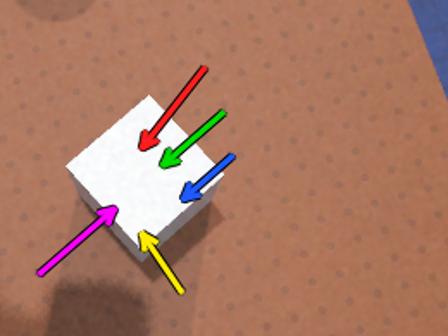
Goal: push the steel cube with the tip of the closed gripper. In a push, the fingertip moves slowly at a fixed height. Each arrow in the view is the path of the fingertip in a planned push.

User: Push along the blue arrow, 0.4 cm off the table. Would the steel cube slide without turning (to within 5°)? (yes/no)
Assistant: no
